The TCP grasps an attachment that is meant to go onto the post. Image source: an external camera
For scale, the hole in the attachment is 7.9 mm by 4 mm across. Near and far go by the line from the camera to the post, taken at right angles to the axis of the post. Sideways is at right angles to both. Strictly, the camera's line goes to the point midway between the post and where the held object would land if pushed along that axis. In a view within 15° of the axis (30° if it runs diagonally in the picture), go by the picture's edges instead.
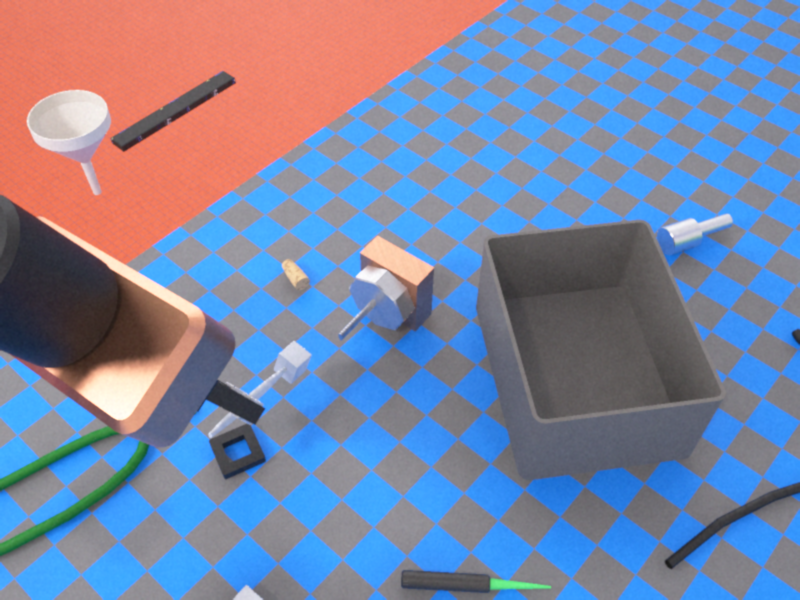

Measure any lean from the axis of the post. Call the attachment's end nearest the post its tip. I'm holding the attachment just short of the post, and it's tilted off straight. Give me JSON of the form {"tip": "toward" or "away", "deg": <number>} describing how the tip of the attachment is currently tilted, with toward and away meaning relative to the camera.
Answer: {"tip": "away", "deg": 11}
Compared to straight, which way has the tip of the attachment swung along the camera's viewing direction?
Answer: Away from the camera
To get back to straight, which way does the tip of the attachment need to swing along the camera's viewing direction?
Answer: Toward the camera
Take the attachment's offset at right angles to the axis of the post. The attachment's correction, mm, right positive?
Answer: 10.0 mm
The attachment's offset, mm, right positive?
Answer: -10.0 mm
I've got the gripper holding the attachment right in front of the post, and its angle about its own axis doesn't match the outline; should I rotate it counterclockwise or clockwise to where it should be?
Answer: Rotate it 13° counterclockwise.
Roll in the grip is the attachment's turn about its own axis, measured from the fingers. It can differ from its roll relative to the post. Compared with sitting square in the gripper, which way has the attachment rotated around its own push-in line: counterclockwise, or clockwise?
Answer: It has rotated clockwise, by 19 degrees.
